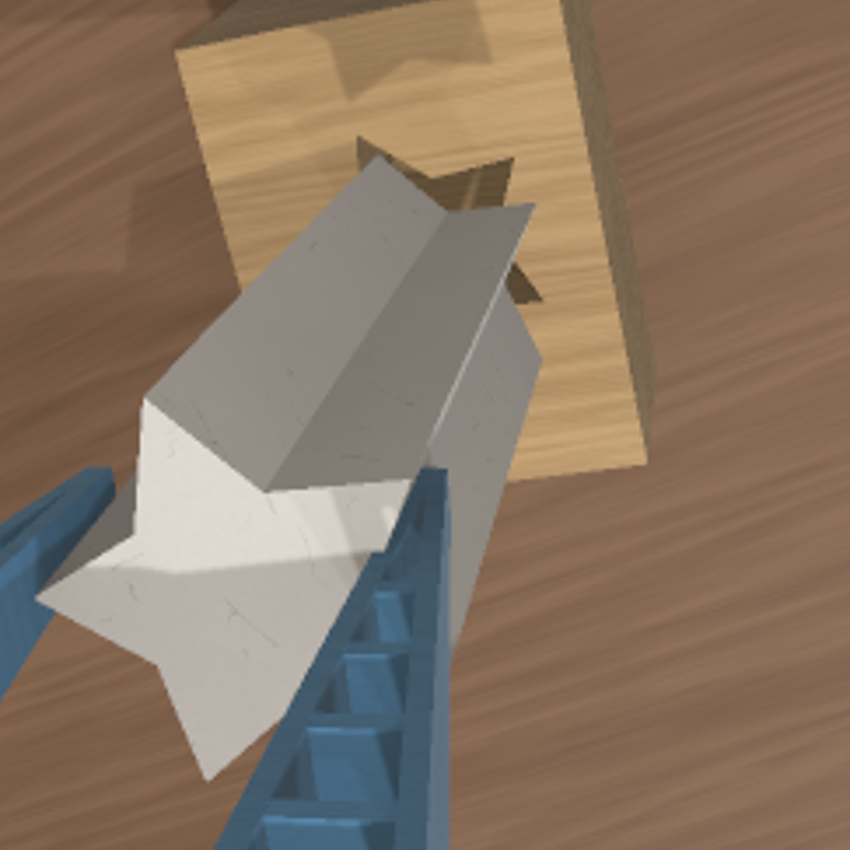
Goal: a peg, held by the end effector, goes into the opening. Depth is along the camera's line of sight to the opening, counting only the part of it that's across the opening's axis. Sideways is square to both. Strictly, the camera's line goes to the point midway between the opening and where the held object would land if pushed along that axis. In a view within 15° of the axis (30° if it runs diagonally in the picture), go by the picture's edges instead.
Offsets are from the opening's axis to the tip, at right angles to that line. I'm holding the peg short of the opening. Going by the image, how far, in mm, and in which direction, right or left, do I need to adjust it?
2.8 mm, left
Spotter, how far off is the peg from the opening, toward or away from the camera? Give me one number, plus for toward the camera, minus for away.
+6.7 mm
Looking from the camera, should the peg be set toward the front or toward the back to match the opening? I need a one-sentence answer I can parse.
It should be set toward the back.
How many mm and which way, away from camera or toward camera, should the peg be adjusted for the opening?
6.7 mm away from the camera.
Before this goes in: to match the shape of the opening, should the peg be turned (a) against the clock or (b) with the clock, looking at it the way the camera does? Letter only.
a
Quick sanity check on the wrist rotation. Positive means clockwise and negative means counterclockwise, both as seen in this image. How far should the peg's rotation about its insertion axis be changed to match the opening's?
-8°
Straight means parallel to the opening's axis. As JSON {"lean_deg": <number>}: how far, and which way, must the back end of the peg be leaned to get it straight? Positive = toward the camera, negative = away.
{"lean_deg": -7}
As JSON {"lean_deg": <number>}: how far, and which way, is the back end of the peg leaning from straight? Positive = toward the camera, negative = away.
{"lean_deg": 7}
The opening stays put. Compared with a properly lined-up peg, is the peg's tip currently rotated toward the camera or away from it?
The tip is rotated 7° away from the camera.
